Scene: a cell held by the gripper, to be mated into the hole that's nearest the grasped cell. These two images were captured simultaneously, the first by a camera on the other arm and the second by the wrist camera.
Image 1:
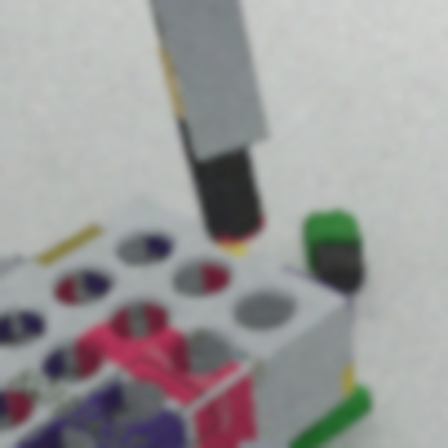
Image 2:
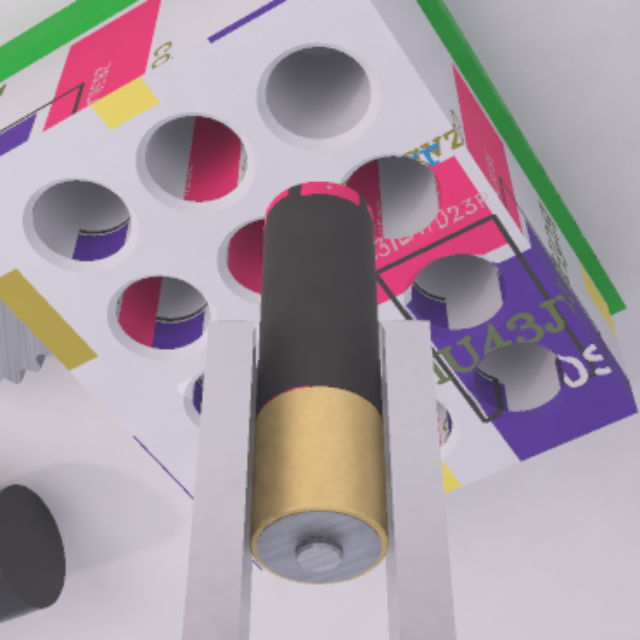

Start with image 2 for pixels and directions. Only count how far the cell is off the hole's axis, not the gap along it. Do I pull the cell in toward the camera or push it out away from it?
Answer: Pull it in toward the camera, 4.7 mm.
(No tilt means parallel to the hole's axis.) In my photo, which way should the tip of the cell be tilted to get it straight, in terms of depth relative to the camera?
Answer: Away from the camera
